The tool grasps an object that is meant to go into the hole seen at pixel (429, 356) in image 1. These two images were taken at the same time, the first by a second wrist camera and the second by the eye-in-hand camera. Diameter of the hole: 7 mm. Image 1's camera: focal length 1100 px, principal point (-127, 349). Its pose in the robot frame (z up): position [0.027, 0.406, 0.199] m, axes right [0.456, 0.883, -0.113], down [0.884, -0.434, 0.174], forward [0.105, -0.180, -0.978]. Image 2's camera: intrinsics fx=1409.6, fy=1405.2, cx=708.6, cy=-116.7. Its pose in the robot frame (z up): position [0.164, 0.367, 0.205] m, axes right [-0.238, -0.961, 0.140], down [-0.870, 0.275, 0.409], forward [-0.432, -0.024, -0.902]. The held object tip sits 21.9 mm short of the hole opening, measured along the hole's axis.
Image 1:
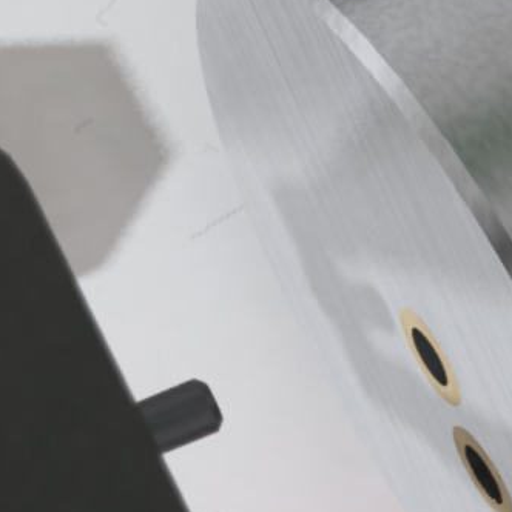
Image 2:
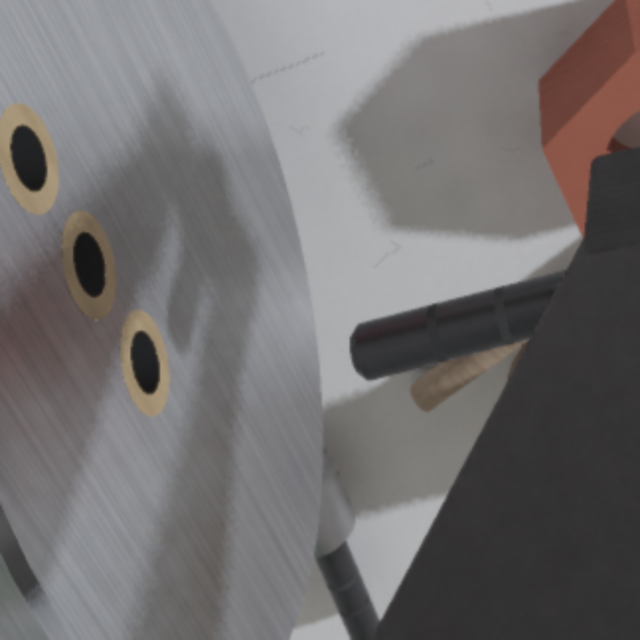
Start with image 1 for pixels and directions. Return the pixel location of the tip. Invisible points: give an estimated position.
(214, 401)

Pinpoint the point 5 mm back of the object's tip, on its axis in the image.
(170, 419)

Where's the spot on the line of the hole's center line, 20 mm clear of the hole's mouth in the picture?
(250, 436)

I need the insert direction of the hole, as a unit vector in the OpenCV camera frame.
[0.88, -0.43, -0.18]

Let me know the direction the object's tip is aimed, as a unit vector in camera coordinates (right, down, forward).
[0.90, -0.40, -0.17]

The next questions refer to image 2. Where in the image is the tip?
(355, 354)

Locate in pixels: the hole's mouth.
(145, 362)

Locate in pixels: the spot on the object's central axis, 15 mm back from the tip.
(488, 319)

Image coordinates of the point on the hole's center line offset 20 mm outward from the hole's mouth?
(322, 311)

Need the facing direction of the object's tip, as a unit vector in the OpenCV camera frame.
[-0.97, 0.24, -0.04]

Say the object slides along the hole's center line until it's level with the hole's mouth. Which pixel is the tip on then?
(163, 410)

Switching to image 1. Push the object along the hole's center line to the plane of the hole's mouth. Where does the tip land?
(413, 311)

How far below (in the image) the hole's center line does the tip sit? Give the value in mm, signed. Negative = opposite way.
-4.9

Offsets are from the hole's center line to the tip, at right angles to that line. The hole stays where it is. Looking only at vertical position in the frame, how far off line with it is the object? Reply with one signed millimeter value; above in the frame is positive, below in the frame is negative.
+4.9 mm

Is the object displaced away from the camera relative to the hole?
No

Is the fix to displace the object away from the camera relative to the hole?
Yes
